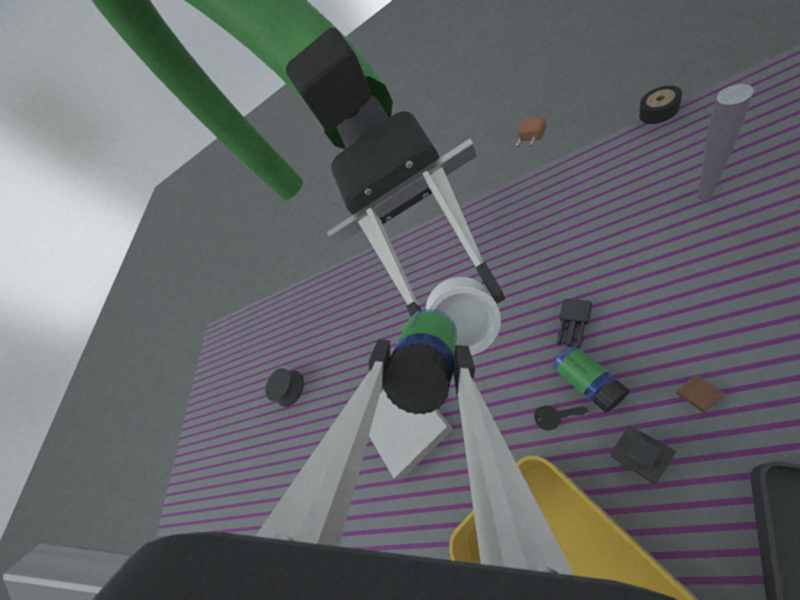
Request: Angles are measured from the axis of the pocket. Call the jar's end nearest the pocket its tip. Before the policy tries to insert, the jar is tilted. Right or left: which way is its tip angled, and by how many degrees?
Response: Right, 6 degrees

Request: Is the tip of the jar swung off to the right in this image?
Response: Yes.

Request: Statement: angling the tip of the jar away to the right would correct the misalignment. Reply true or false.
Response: false

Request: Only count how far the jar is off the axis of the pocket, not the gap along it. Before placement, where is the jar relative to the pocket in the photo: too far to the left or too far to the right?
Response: It's too far to the left.
